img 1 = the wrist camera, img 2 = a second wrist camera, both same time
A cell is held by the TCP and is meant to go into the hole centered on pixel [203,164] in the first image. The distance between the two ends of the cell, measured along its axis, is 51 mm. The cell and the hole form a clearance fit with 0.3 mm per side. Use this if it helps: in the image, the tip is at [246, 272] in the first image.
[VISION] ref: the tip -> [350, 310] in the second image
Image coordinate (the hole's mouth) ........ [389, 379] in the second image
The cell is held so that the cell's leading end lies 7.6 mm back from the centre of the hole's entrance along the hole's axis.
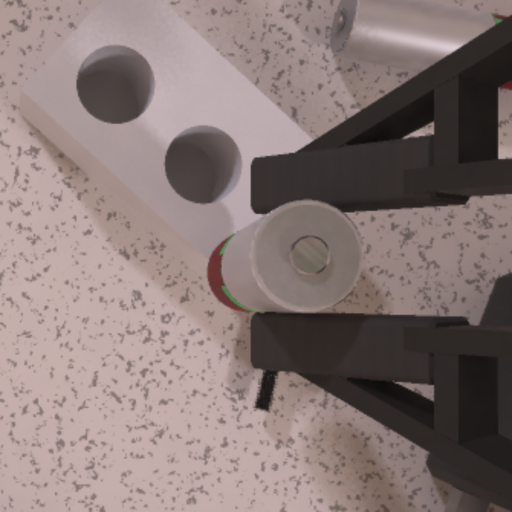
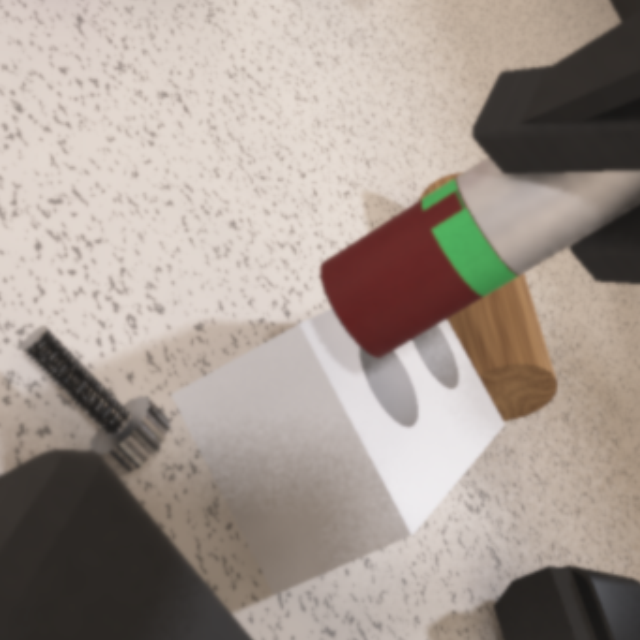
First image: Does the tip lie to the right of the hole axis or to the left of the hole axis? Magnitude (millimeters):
6 mm right
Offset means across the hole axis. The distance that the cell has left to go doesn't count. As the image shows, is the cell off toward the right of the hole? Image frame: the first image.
Yes
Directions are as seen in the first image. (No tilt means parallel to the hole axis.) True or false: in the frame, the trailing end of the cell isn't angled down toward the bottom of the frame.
True
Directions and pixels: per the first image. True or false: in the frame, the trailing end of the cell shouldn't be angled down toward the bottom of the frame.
False
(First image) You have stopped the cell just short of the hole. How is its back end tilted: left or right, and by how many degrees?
Left, 7°
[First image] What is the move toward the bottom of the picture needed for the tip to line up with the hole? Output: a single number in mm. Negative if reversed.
-20
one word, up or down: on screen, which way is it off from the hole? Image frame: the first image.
down
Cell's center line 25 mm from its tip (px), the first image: [271, 265]
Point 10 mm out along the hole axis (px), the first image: [215, 157]
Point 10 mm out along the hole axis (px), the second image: [447, 349]
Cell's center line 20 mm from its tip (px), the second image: [483, 228]
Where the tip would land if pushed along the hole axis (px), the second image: [303, 336]
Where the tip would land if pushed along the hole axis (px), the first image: [235, 272]
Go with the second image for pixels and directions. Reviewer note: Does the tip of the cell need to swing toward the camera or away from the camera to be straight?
The tip needs to swing 6° away from the camera.
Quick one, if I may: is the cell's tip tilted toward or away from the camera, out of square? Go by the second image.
Toward
